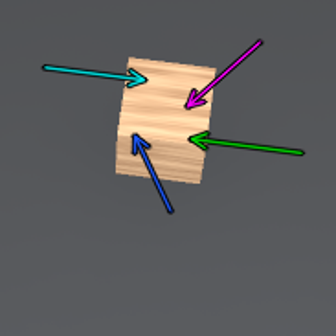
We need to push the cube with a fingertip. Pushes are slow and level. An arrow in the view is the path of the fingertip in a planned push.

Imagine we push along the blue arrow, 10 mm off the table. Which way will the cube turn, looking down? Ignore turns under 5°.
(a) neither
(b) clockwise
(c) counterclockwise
b

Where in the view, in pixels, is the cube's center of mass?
(164, 121)

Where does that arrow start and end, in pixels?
From (170, 211) to (135, 136)
